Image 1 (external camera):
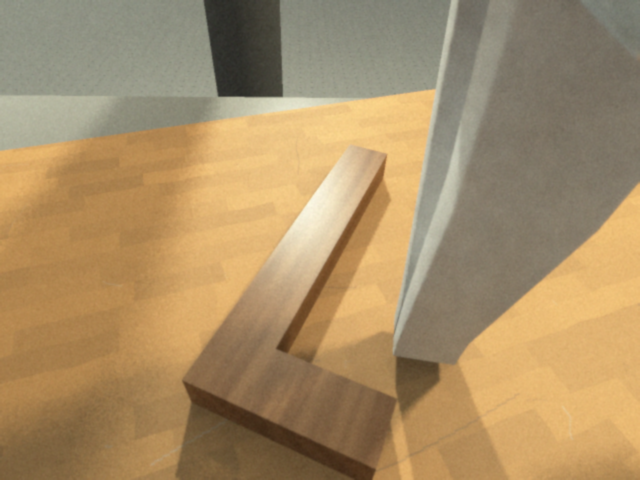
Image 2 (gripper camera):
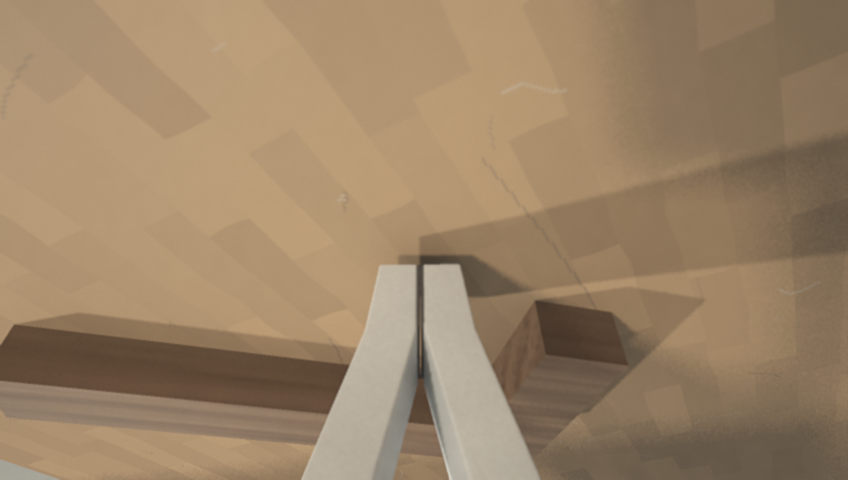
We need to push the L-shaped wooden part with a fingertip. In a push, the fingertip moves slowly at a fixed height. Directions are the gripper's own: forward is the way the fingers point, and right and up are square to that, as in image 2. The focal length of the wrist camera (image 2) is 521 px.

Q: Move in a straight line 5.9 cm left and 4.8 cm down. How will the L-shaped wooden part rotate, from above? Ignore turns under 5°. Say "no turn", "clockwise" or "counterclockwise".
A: counterclockwise
